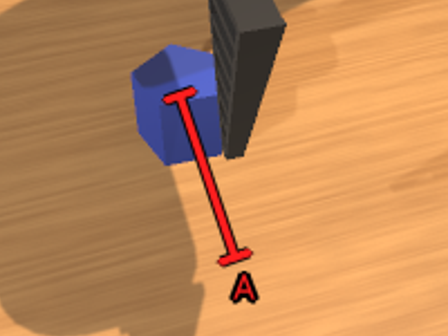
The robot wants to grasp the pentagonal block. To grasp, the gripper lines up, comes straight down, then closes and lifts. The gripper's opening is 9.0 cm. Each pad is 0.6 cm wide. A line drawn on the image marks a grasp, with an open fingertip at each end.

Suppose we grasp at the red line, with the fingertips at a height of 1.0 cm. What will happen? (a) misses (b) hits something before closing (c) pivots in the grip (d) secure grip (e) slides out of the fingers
b
